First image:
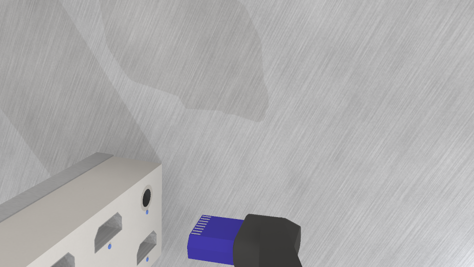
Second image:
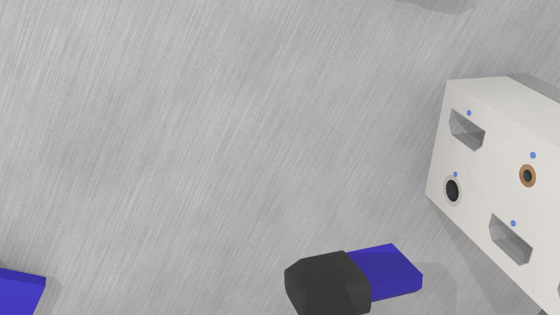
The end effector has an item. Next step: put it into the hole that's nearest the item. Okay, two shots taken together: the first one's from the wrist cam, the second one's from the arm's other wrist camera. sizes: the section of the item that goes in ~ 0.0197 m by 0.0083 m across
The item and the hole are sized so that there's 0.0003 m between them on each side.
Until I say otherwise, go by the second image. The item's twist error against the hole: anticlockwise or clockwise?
The twist error is anticlockwise.

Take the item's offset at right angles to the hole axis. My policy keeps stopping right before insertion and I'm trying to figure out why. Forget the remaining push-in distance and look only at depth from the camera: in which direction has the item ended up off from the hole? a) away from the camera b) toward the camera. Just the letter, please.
a

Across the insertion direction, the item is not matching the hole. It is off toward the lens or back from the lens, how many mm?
Back from the lens, 4.3 mm.

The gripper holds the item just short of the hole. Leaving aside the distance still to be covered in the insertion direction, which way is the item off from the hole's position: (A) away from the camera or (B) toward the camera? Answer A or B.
A

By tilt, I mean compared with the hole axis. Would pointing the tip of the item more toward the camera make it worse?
Yes

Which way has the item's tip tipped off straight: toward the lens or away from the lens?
Toward the lens, by 2.0°.

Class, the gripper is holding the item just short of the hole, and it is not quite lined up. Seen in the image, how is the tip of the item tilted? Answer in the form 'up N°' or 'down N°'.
up 2.5°

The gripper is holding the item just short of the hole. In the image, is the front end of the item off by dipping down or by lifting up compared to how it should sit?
up

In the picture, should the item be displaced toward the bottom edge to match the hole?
No

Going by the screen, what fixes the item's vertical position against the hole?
Bring it higher

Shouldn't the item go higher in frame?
Yes
